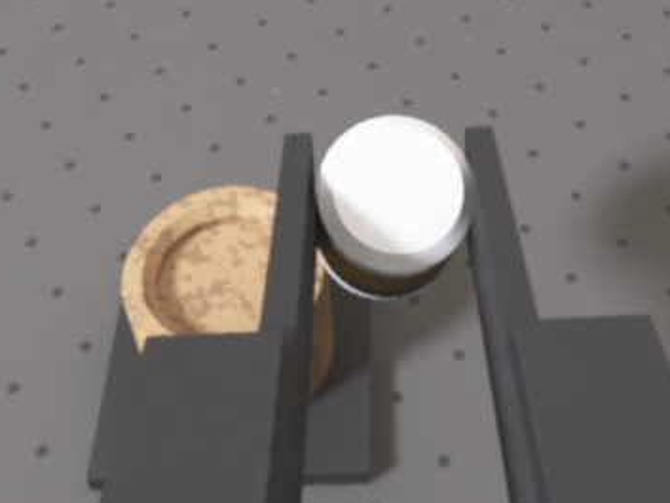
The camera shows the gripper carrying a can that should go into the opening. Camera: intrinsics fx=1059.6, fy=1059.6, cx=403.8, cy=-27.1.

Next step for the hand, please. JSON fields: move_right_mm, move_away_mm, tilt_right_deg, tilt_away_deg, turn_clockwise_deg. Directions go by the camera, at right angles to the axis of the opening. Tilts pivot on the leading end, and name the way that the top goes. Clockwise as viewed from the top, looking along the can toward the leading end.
{"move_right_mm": -25.7, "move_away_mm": 8.0, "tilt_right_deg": -2, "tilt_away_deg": 22, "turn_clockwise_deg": 0}
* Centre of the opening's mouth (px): x=224, y=267
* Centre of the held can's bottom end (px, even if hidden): x=384, y=230
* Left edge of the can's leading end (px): x=328, y=238
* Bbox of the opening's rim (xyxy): [153, 209, 294, 331]
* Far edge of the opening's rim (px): x=221, y=210
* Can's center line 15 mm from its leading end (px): x=392, y=204
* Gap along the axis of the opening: 15.7 mm
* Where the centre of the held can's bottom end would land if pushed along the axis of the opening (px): x=385, y=285
